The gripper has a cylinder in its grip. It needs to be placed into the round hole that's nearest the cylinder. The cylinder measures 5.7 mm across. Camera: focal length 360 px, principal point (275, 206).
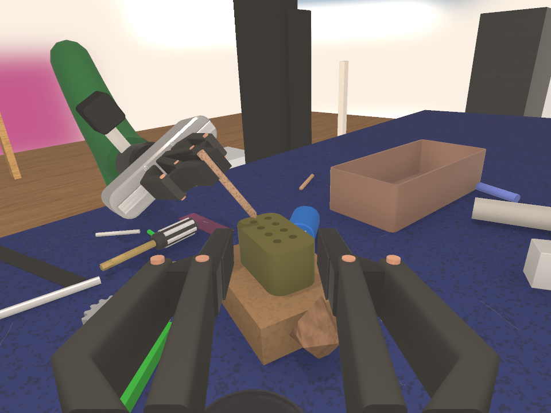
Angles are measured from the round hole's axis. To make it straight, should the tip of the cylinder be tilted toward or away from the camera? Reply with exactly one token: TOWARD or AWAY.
TOWARD
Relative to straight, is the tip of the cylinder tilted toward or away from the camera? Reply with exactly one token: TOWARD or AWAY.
AWAY
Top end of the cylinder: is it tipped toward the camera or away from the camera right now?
toward
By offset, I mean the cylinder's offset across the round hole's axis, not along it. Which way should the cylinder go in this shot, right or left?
It should go left.
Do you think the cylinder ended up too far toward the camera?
Yes
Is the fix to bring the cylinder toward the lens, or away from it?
Away from the lens, 2.9 mm.
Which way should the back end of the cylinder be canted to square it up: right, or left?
It should be canted right.
